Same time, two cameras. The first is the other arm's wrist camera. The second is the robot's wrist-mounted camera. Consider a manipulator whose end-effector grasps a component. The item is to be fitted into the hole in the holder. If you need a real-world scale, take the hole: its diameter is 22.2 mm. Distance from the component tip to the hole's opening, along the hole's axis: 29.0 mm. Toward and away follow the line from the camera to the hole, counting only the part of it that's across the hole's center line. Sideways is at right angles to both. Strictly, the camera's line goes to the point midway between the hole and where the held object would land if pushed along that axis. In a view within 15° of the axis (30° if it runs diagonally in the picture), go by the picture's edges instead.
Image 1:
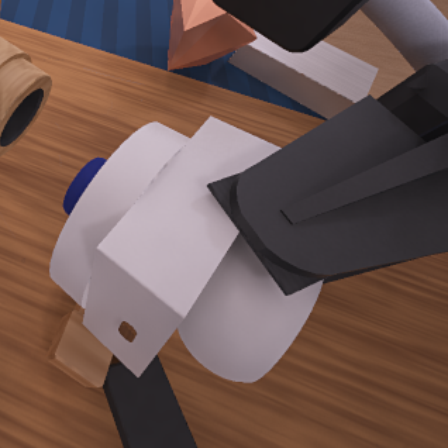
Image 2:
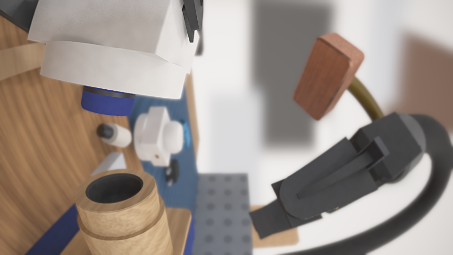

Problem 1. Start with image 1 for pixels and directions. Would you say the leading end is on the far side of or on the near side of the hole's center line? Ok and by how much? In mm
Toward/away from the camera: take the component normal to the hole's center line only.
Near side, 1.8 mm
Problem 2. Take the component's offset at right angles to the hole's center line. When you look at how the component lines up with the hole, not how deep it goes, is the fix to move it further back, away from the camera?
Yes
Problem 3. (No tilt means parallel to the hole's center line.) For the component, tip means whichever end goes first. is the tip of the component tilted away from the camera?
yes
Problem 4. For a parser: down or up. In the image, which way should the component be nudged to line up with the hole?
up
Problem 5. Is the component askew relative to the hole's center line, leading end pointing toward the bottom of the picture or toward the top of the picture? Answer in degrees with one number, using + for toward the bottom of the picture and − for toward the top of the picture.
2
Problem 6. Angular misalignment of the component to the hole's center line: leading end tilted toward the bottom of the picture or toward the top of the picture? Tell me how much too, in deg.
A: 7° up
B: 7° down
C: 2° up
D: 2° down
D
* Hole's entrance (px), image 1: (22, 118)
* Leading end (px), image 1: (83, 184)
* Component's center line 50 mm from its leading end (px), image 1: (260, 308)
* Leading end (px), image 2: (106, 109)
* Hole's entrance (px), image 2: (113, 186)
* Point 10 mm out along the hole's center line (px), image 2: (108, 163)
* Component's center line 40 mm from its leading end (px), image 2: (131, 7)
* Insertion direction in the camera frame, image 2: [0.00, 0.97, 0.25]
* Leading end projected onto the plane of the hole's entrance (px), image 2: (117, 179)
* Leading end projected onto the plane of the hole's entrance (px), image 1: (11, 130)
